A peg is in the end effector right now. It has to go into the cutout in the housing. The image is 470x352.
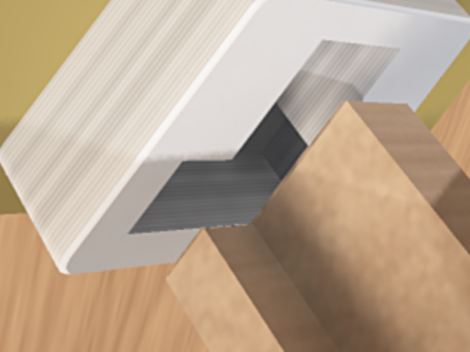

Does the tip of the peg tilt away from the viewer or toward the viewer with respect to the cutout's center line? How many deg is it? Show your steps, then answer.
Tip at (309, 176)
10 mm back along its center line: (373, 264)
If it were straight, that would be at (373, 264)
The difference has a component of 0.0 px away from the viewer
At about 5.17 px/mm, that's 0.0 / 5.17 = 0.0 mm
Its rear end leans asin(0.0 / 10) = 0° that way
Answer: 0°

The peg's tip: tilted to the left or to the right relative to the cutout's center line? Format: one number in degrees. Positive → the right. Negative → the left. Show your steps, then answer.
Tip at (309, 176)
10 mm back along its center line: (373, 264)
If it were straight, that would be at (373, 264)
The difference has a component of 0.0 px to the left
At about 14.02 px/mm, that's 0.0 / 14.02 = 0.0 mm
Its rear end leans asin(0.0 / 10) = 0° that way
Answer: 0

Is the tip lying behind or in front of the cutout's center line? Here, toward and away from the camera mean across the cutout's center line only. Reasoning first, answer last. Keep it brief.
Tip at (309, 176), cutout at (294, 135)
Gap along the axis ≈ 4.6 mm
Pushed straight in, it lands at (281, 139)
Its miss has a component of 4.0 px toward the viewer
Scale that way ≈ 5.99 px/mm
Offset = 4.0 / 5.99 = 0.7 mm
Answer: In front
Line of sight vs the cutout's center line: 59°
